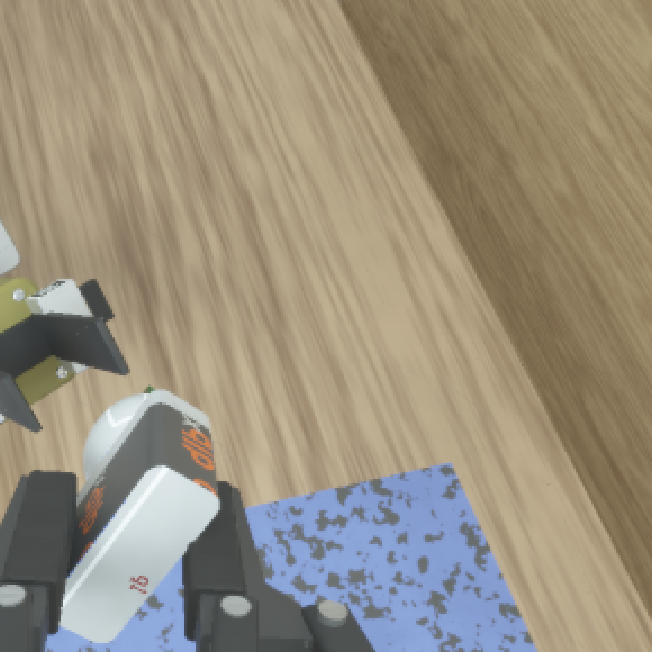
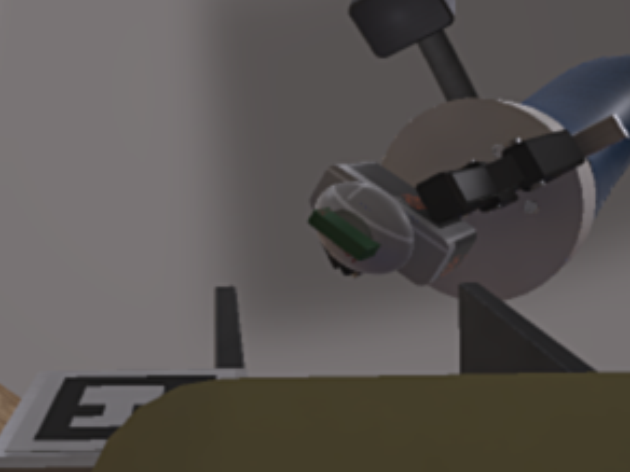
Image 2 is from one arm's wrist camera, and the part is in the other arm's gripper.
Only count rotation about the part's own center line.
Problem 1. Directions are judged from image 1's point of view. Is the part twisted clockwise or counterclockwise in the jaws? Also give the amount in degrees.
clockwise, 29°
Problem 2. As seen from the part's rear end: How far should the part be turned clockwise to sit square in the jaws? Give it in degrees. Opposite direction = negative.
-29
